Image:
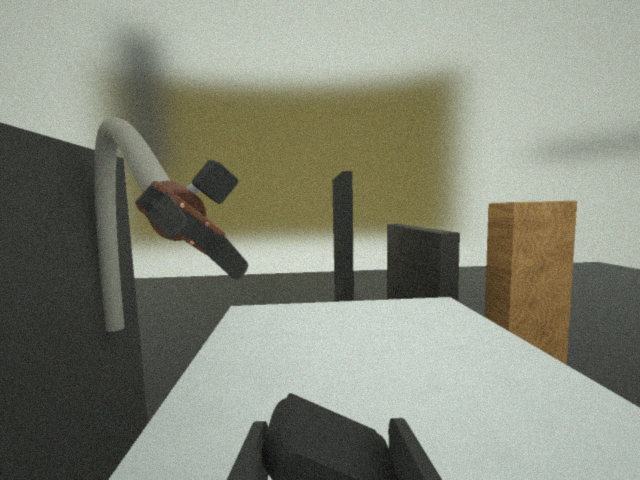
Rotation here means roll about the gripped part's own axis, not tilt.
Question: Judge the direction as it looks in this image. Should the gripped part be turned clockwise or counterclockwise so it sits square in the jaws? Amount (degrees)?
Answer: Counterclockwise, 25°
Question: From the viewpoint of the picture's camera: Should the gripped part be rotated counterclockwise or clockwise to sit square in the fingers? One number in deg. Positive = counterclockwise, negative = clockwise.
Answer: 25
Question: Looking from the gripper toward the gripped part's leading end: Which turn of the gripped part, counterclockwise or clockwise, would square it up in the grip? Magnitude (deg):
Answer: Counterclockwise, 25°
